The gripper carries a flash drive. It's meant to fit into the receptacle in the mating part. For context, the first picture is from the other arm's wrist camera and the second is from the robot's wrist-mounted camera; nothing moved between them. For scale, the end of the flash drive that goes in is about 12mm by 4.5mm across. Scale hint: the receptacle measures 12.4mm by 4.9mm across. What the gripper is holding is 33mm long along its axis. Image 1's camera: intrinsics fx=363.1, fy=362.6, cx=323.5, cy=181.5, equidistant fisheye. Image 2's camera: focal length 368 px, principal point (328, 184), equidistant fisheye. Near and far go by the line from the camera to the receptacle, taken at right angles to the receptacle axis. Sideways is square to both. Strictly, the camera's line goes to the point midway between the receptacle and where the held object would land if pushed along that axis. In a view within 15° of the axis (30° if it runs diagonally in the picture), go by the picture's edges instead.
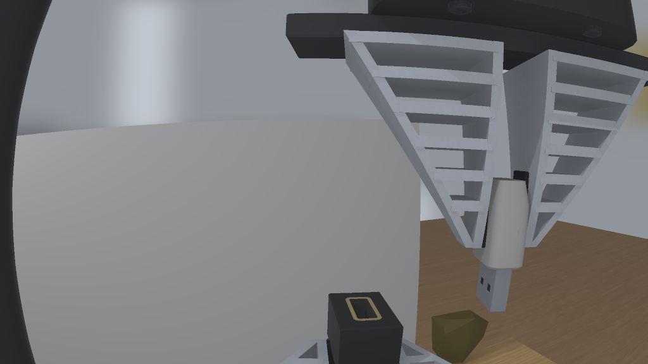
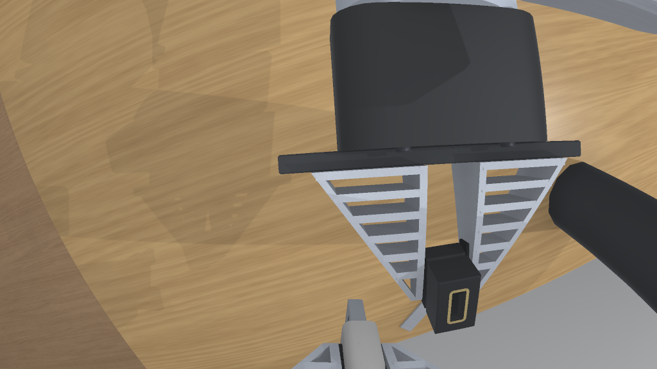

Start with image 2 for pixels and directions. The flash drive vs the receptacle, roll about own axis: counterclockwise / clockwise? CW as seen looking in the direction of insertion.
clockwise

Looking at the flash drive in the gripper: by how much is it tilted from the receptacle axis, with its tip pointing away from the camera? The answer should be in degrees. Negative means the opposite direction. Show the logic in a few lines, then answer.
If it were straight, the flash drive would be seen about 41° from end-on
It's seen about 41° from end-on
Its back end leans 41 - 41 = 0°
So: 0

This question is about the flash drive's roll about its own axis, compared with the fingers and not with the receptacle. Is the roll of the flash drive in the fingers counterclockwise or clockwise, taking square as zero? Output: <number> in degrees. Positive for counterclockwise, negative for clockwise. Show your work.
Across its tip, its midline runs from (346, 313) to (360, 313)
Square in the fingers, that would run from (346, 313) to (360, 313)
So it's rolled about 0°
So: 0

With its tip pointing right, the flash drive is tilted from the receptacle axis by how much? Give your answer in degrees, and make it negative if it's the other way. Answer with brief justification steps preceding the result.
Tip at (353, 313)
20 mm back along its center line: (360, 360)
If it were straight, that would be at (360, 360)
The difference has a component of 0.0 px left
At about 3.7 px/mm, that's 0.0 / 3.7 = 0.0 mm
Its back end leans asin(0.0 / 20) = 0° that way
So: 0

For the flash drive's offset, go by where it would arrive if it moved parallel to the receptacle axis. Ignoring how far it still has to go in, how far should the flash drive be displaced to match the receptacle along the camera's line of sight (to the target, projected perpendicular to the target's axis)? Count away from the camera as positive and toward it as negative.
+12.6 mm

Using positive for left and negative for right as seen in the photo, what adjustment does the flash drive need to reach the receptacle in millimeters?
-32.3 mm

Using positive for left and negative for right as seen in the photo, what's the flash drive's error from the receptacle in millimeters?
+32.3 mm
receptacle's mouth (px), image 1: (362, 308)
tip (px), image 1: (489, 303)
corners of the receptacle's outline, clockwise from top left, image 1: (348, 299), (366, 298), (378, 318), (357, 319)
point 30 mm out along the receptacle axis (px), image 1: (368, 189)
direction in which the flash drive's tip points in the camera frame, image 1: [-0.03, 1.00, 0.08]
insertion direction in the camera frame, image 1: [-0.03, 1.00, 0.08]
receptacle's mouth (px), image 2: (458, 306)
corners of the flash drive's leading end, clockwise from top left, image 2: (347, 298), (362, 298), (358, 327), (344, 327)
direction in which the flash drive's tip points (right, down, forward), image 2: [-0.04, -0.34, 0.94]
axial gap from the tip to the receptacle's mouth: 0.1 mm
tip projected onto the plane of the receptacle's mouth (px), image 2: (353, 313)
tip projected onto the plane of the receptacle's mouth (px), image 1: (489, 304)
